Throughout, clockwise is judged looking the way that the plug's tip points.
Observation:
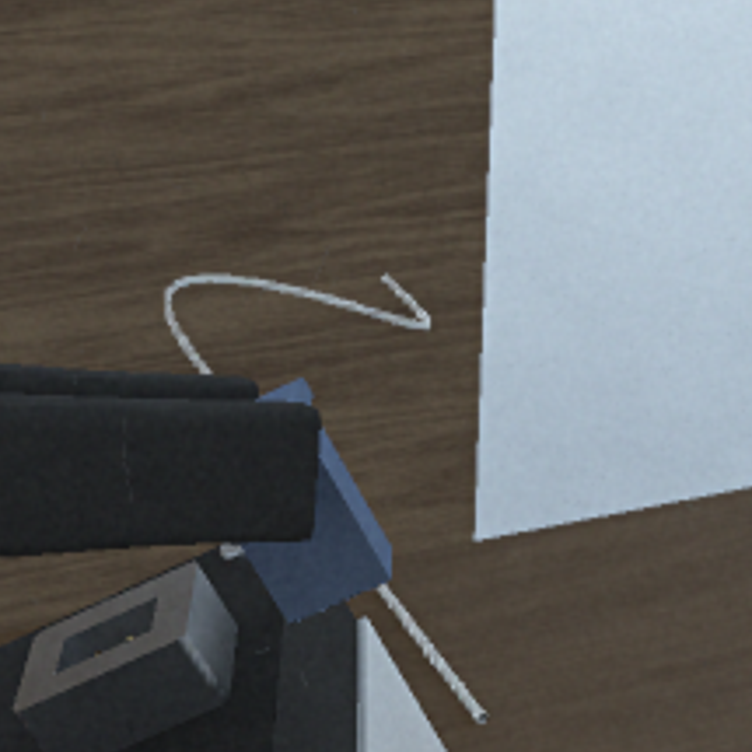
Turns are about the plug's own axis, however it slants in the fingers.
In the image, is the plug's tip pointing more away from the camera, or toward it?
away
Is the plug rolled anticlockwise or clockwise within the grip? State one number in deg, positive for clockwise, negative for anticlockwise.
27
